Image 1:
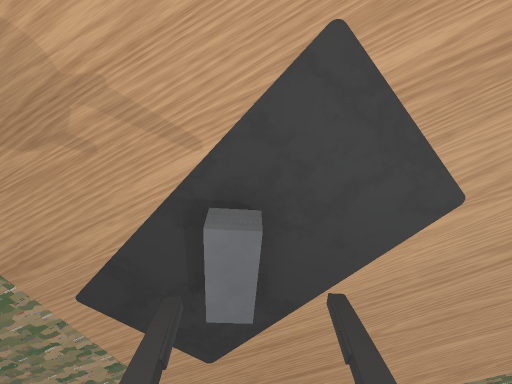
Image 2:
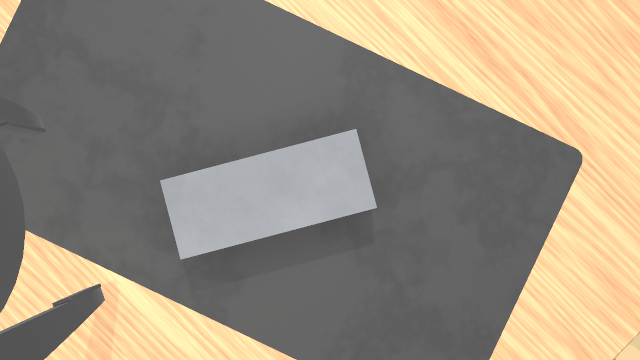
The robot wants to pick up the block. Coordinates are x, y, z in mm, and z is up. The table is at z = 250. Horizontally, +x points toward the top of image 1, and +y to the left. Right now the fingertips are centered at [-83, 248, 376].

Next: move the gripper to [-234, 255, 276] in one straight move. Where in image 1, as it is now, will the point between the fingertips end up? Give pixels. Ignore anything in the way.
[247, 313]

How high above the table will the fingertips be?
26 mm

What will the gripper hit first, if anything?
The block

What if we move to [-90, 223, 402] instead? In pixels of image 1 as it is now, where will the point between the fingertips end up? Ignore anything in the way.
[311, 357]

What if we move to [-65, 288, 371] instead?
[178, 269]

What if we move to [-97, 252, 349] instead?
[248, 279]

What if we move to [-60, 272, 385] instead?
[204, 284]

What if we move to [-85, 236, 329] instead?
[270, 244]

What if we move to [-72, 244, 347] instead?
[260, 247]

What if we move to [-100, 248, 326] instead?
[254, 258]

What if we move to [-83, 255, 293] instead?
[245, 214]
